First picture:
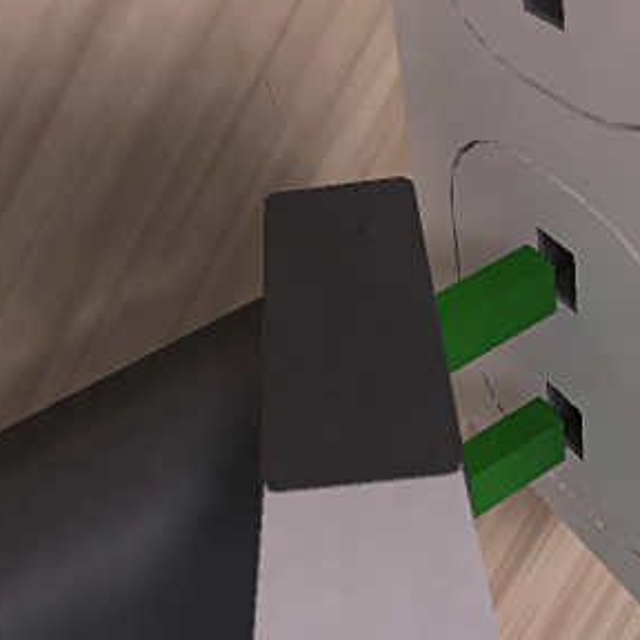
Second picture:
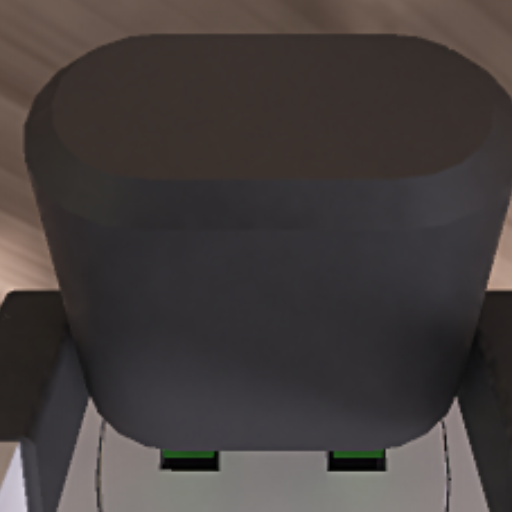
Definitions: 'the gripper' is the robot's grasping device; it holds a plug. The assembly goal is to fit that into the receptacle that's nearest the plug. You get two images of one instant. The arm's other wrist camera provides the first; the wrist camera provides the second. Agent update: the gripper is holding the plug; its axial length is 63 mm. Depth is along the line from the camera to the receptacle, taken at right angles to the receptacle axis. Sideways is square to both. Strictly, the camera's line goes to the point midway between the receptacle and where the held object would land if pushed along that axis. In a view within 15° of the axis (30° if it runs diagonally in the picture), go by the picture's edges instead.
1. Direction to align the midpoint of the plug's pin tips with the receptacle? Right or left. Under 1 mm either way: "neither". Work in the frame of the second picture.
neither
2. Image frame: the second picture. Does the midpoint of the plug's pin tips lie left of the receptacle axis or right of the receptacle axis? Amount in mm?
0 mm
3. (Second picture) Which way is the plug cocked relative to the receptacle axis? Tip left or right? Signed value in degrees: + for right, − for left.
0
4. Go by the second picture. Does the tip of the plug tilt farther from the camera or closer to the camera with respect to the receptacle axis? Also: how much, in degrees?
0°
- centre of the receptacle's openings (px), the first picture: (561, 348)
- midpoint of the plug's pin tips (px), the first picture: (550, 353)
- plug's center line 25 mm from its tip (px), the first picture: (354, 471)
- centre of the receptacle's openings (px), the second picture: (273, 451)
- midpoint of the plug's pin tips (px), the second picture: (273, 446)
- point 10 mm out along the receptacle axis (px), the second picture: (273, 414)
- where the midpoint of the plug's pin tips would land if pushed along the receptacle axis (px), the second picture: (272, 451)
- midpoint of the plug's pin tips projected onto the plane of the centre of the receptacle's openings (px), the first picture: (560, 348)
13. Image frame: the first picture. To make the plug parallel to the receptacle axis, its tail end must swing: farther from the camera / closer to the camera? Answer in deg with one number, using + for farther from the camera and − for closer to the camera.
0
